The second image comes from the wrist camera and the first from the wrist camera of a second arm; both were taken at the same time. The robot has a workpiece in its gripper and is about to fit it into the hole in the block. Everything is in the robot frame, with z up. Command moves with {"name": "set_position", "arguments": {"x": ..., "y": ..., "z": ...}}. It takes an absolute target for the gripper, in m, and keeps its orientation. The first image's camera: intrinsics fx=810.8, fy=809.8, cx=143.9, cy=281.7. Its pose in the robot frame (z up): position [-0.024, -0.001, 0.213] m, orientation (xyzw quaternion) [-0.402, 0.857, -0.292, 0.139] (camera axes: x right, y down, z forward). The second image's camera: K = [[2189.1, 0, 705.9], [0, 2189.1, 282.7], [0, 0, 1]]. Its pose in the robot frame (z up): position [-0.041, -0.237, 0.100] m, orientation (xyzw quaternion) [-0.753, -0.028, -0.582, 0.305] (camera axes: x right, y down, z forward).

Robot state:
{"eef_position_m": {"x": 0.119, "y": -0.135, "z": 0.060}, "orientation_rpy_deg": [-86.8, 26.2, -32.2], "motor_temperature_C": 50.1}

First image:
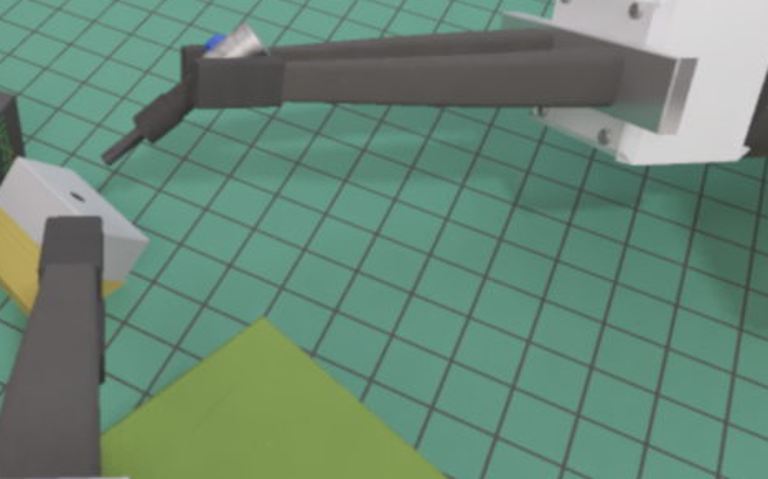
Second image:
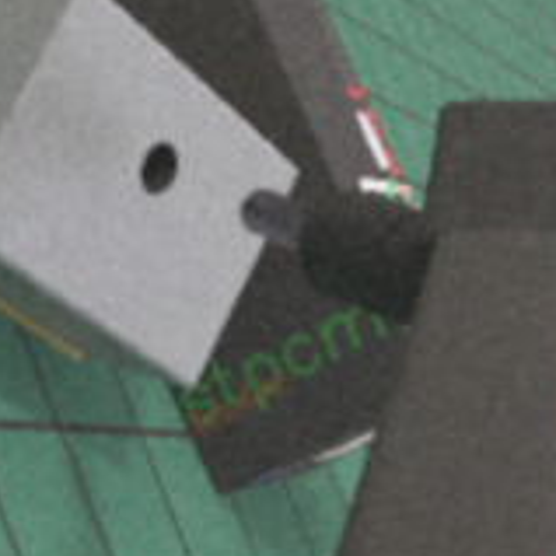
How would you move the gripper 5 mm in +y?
{"name": "set_position", "arguments": {"x": 0.119, "y": -0.130, "z": 0.060}}
